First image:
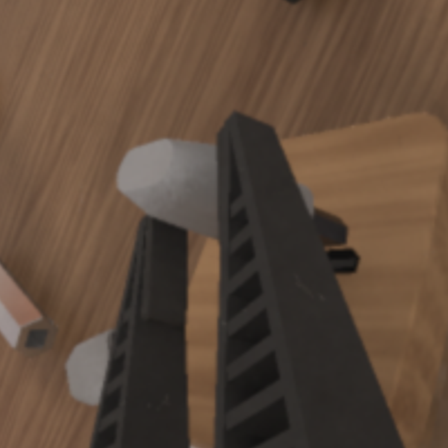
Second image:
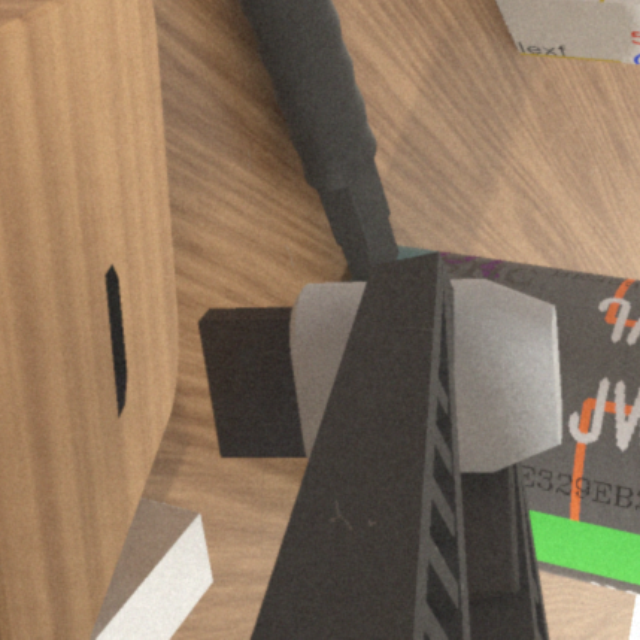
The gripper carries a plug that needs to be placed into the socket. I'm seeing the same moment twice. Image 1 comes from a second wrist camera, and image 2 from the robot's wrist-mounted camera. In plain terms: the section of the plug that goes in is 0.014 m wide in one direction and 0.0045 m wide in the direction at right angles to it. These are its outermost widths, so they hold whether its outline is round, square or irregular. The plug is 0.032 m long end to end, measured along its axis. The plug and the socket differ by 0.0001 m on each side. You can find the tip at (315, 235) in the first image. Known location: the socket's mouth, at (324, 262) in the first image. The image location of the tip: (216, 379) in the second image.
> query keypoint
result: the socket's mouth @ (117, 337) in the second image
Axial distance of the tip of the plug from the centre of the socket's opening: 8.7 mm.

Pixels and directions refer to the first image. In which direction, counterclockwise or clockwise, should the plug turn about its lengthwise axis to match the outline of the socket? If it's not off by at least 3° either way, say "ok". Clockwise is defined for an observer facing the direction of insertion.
ok
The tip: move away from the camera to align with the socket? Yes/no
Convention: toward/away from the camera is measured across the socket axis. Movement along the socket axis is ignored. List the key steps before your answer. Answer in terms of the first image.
The first image: tip at (315, 235), socket at (324, 262)
The second image: tip at (216, 379), socket at (117, 337)
Let g be the gap along the axis, d the offset away from the first image's camera, and s the offset downward in the first image
s ≈ -2.4 mm
In the first image it looks 3.6 mm out along the axis: 0.72 g + 0.69 d + 0.01 s = 3.6
In the second image it looks 4.0 mm across the axis (down is positive): -0.99 d - 0.11 s = 4.0
Solving: g = 8.6 mm, d = -3.8 mm
=> yes
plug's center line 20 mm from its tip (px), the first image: (214, 194)
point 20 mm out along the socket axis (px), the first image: (246, 201)
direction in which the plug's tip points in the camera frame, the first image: [0.78, 0.41, 0.48]
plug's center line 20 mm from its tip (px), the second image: (427, 376)
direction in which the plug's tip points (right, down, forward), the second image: [-0.99, 0.04, 0.16]
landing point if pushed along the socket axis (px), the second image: (122, 381)
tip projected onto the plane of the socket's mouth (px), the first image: (346, 260)
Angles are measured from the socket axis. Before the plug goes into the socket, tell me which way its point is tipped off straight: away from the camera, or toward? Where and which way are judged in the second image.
Away
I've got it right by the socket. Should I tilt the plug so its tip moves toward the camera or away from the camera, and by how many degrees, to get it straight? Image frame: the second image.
Tip toward the camera, 13°
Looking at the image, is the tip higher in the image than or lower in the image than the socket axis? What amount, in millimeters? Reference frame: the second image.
lower, 4.0 mm
